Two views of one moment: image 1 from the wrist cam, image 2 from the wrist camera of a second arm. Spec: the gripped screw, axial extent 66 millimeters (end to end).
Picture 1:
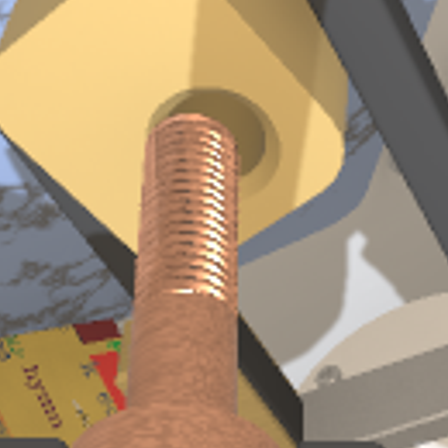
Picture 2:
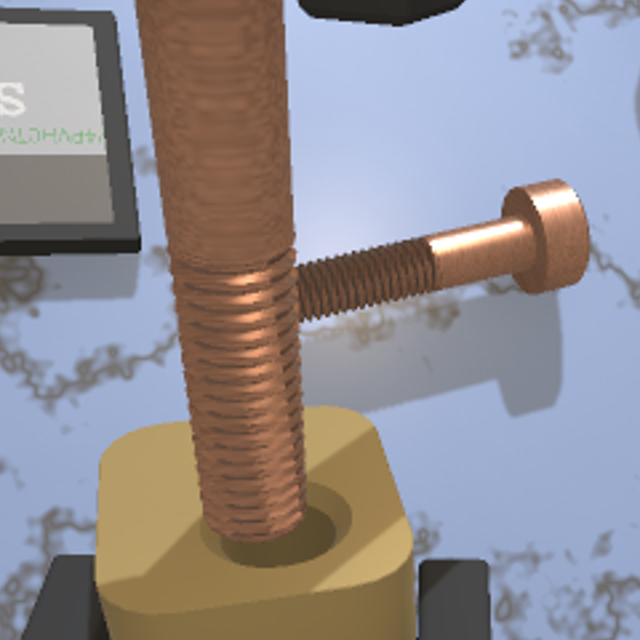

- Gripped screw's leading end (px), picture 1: (192, 150)
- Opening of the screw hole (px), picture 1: (213, 147)
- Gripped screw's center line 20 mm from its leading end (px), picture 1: (188, 253)
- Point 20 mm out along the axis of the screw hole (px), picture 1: (195, 244)
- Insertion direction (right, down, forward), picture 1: [0.03, -0.73, 0.68]
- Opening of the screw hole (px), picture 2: (276, 520)
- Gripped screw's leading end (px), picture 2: (255, 511)
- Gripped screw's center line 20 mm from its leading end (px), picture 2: (241, 356)
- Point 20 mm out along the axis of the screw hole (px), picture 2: (255, 359)
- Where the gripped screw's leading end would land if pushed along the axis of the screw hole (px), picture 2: (256, 515)
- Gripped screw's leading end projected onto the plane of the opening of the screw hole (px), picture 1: (192, 147)
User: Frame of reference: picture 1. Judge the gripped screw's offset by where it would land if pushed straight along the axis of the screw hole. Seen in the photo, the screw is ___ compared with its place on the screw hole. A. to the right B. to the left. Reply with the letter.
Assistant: B
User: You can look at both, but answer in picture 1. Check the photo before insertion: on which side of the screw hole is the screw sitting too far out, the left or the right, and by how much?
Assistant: The left, 2.5 mm
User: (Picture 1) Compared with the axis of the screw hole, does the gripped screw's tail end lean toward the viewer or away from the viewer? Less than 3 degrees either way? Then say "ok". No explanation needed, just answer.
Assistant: ok
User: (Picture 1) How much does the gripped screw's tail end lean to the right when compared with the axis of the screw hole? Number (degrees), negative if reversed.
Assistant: 5
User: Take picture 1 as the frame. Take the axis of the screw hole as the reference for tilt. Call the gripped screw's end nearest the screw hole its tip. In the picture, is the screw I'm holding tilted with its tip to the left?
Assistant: Yes
